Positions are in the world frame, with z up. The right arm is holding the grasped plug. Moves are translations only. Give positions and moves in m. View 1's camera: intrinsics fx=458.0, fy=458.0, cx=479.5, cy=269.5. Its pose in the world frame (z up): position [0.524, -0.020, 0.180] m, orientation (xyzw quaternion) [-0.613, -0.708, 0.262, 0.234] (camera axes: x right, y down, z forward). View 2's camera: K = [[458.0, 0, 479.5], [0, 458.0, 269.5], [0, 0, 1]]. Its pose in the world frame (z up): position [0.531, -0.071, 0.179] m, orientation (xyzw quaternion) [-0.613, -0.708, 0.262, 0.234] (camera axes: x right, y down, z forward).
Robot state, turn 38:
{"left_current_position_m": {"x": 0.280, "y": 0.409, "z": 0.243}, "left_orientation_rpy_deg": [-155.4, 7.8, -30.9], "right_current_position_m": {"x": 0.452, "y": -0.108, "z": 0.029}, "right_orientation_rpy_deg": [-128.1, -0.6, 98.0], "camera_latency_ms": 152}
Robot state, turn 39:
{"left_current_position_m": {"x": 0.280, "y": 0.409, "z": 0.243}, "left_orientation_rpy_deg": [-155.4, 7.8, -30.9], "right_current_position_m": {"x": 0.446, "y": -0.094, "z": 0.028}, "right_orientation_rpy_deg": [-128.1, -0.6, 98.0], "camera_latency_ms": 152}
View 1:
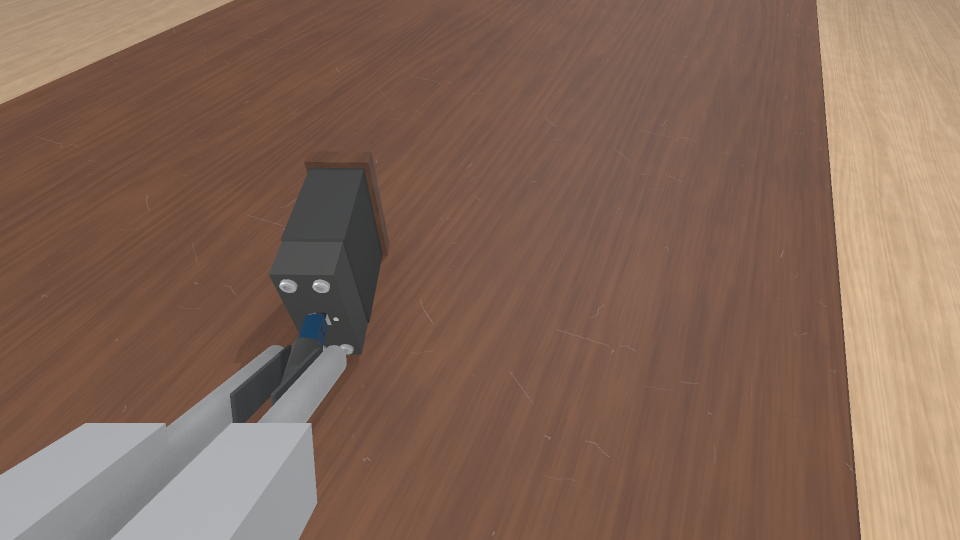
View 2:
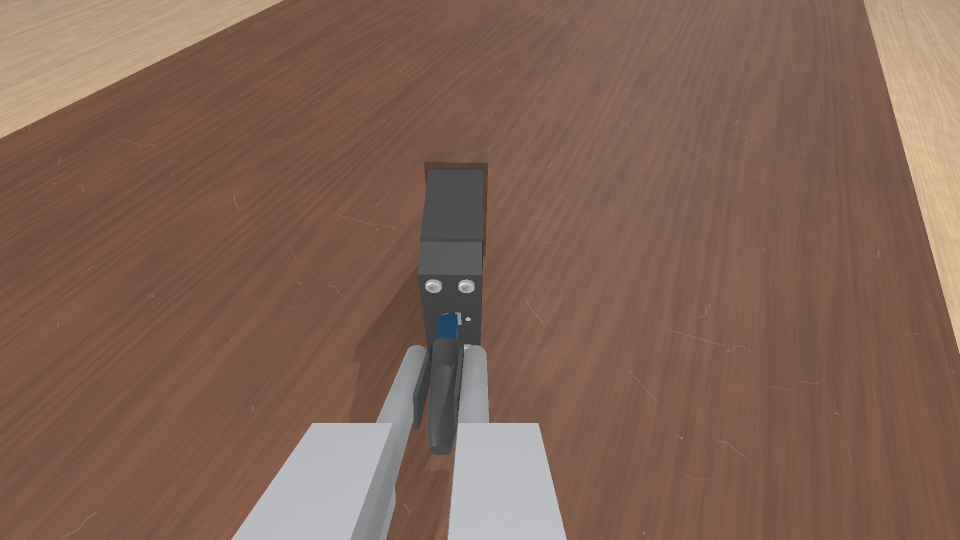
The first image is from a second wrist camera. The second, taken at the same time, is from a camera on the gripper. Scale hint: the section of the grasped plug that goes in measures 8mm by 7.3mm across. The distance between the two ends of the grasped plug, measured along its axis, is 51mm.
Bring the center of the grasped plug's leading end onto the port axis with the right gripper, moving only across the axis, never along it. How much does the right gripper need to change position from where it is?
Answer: {"x": 0.000, "y": 0.001, "z": 0.000}
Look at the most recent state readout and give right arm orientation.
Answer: [-128.1, -0.6, 98.0]
